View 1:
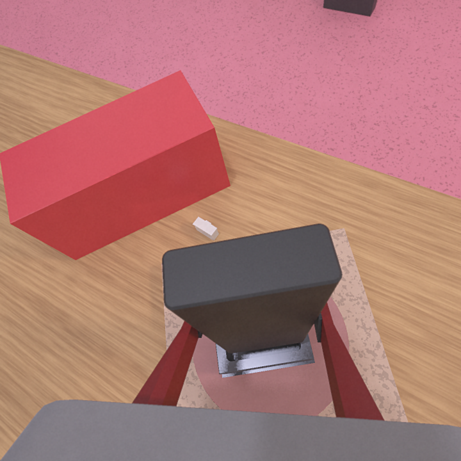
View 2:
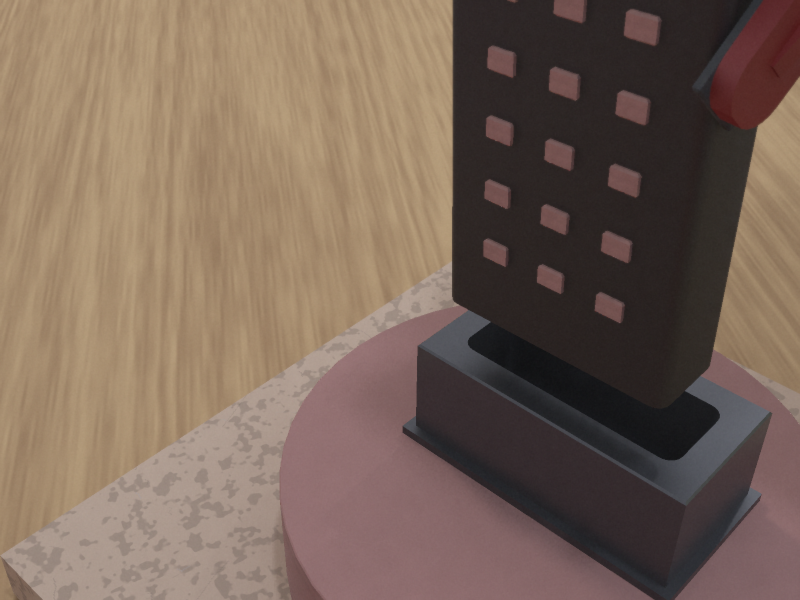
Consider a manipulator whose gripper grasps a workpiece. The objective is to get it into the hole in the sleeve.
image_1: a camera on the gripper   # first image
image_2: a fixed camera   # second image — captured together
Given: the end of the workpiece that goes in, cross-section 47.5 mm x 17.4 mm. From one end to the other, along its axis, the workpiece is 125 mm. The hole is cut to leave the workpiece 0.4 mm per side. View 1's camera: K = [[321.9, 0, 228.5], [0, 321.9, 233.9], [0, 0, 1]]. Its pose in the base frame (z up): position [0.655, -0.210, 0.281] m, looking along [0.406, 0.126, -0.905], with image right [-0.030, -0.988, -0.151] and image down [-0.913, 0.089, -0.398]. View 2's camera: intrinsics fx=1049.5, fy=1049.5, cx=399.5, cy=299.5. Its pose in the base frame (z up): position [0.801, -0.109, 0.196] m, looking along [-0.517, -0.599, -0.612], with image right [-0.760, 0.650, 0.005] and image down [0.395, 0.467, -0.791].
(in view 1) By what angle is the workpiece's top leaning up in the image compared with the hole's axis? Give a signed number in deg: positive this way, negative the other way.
2
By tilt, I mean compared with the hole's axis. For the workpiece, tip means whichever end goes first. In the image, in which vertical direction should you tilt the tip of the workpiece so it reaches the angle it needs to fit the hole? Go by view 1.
Up
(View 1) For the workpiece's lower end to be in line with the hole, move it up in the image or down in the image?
Down
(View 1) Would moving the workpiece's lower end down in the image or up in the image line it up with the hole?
Down
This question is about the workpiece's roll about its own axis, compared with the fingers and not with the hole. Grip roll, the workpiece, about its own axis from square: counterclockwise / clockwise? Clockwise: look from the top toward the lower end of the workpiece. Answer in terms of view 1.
Counterclockwise
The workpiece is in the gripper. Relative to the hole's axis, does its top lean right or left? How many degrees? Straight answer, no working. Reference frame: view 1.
Right, 1 deg
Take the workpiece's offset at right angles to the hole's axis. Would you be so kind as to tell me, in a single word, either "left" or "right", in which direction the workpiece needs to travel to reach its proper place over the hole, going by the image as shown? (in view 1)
left
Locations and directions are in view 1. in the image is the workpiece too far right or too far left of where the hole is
too far right
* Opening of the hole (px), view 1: (261, 341)
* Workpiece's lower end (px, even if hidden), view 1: (263, 333)
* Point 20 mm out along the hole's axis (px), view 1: (259, 337)
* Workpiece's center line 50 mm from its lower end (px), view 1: (259, 318)
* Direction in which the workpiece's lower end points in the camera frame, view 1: [0.13, 0.42, 0.90]
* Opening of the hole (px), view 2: (588, 376)
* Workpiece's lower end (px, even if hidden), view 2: (575, 331)
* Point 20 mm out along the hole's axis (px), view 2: (601, 293)
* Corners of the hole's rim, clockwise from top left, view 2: (461, 343), (517, 302), (726, 412), (673, 465)
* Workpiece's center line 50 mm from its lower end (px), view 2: (598, 81)
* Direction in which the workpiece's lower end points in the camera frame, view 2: [0.03, 0.79, 0.61]
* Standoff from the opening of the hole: 11.7 mm
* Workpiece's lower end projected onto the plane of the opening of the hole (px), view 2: (568, 378)
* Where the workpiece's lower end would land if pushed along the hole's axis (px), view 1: (264, 335)
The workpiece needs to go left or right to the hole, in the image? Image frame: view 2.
Right
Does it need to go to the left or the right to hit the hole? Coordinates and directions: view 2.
right
